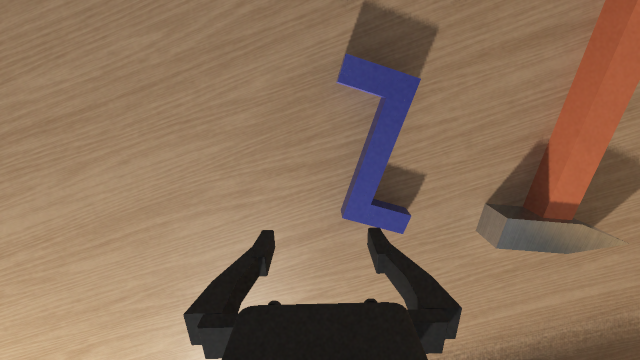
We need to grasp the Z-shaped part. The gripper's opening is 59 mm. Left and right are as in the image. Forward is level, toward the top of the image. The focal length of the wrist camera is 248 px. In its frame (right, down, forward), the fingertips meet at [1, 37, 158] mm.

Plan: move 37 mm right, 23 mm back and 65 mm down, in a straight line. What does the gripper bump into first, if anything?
The Z-shaped part

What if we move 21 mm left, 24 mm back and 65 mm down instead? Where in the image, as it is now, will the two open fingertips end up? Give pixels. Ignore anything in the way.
[264, 222] and [329, 220]

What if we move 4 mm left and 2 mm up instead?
[267, 240] and [361, 238]

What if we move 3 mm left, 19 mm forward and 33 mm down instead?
[275, 191] and [356, 189]

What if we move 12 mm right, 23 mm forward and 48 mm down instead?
[297, 180] and [372, 178]
